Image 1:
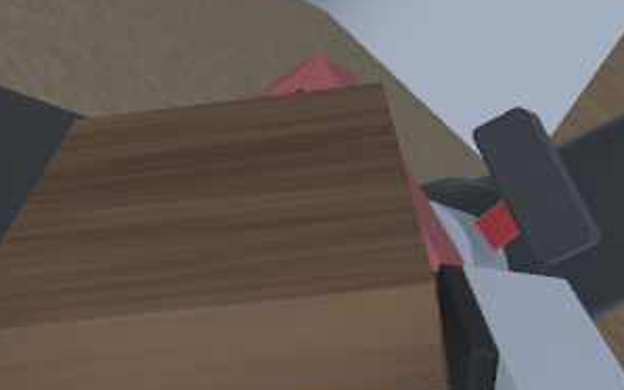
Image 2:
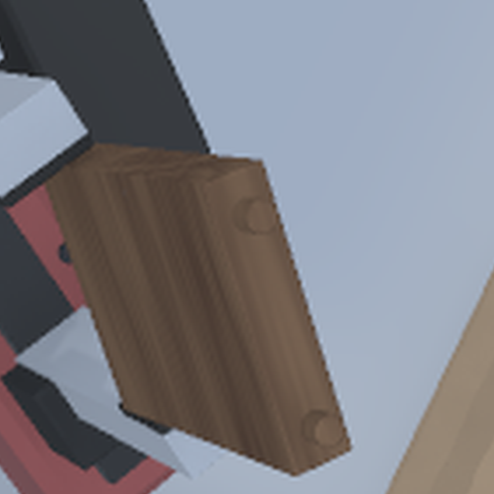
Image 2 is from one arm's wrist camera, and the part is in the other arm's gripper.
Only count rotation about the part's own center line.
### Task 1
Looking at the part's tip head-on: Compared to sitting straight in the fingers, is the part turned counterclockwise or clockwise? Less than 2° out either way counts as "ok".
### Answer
clockwise
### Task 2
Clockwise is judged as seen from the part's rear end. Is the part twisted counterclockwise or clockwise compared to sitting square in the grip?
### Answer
counterclockwise
